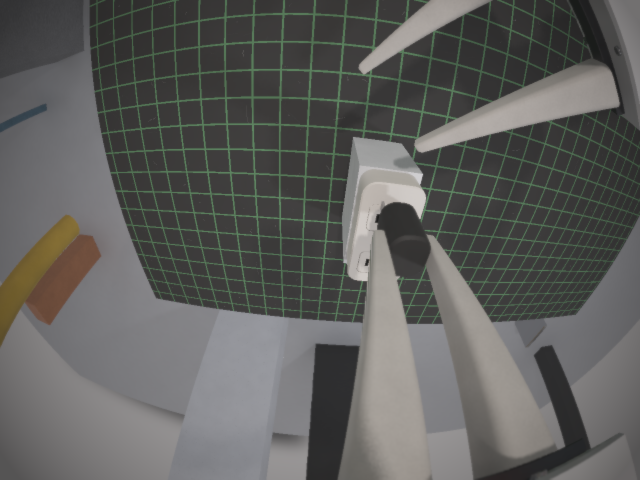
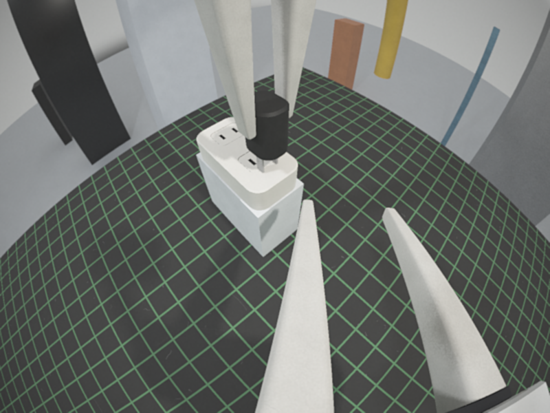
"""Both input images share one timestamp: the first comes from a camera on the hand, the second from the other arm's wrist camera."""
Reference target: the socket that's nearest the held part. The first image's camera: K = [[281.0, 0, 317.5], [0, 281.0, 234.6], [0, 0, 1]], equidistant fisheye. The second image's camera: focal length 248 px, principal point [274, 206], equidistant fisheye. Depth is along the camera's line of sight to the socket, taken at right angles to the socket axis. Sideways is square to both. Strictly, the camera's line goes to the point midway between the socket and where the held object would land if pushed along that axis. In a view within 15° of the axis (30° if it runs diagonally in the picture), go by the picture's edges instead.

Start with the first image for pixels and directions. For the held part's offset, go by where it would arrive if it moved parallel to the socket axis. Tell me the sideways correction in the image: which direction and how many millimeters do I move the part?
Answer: Left, 6 mm
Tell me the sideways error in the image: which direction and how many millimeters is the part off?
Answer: Right, 6 mm
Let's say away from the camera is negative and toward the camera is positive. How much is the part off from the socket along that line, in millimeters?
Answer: +10 mm
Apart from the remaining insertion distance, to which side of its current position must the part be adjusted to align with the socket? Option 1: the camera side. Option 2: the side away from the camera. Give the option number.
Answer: 2
